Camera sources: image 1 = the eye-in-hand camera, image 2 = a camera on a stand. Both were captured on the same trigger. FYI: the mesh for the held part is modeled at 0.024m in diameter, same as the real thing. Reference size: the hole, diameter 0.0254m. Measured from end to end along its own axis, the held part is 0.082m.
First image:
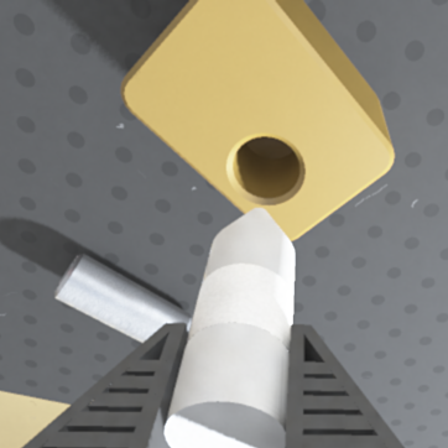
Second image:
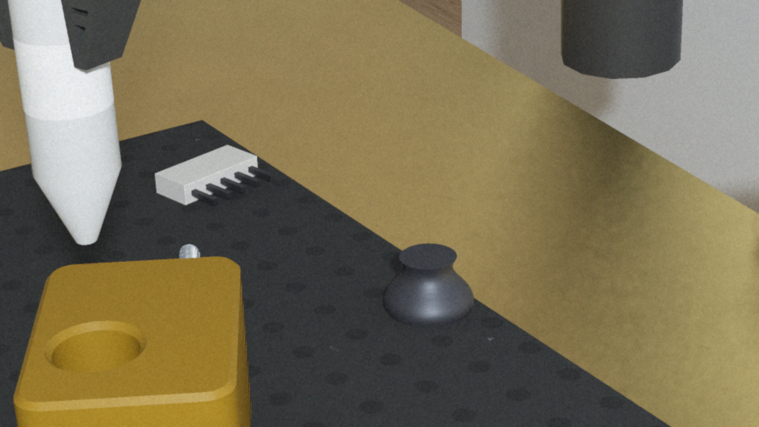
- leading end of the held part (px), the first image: (259, 215)
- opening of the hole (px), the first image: (266, 171)
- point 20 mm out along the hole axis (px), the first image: (262, 198)
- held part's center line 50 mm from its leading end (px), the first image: (242, 325)
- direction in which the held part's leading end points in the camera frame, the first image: [0.01, -0.66, 0.75]
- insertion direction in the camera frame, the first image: [0.00, -0.66, 0.75]
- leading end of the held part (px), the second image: (86, 239)
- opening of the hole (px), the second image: (95, 345)
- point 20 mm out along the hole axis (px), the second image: (87, 284)
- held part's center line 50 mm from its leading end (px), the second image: (64, 71)
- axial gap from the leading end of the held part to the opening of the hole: 3.34 cm
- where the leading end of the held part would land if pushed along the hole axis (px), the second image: (99, 343)
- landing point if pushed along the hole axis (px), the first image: (265, 167)

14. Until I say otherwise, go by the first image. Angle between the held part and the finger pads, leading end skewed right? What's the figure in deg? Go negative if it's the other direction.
0

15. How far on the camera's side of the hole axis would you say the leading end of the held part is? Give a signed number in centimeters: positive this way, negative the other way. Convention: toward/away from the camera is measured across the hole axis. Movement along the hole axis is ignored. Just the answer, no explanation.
0.15

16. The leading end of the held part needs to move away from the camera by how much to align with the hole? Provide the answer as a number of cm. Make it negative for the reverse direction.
0.15
